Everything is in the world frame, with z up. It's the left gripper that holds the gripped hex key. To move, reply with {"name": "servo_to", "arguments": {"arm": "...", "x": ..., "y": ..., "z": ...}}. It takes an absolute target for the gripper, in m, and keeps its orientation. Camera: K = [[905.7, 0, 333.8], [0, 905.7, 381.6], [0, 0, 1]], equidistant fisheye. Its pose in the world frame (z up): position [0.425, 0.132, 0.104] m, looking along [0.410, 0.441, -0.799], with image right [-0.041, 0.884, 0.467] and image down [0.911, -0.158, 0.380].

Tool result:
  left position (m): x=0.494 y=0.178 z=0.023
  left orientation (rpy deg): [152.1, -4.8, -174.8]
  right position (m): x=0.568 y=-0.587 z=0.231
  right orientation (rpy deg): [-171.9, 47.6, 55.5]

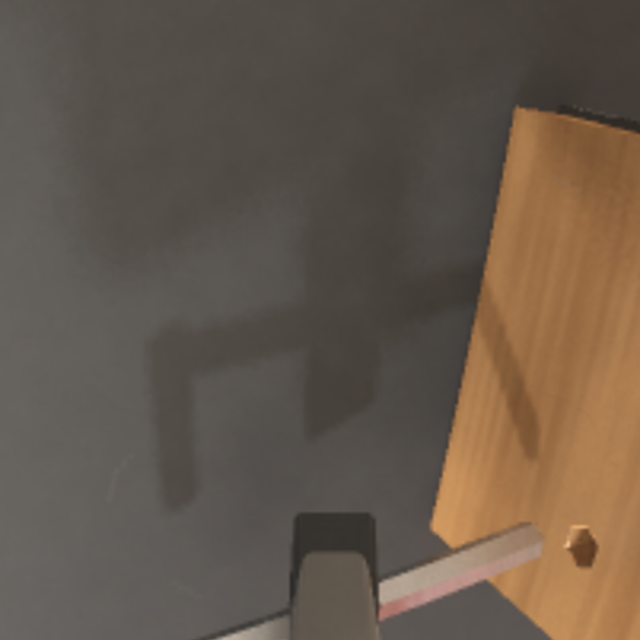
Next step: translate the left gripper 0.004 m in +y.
{"name": "servo_to", "arguments": {"arm": "left", "x": 0.494, "y": 0.182, "z": 0.023}}
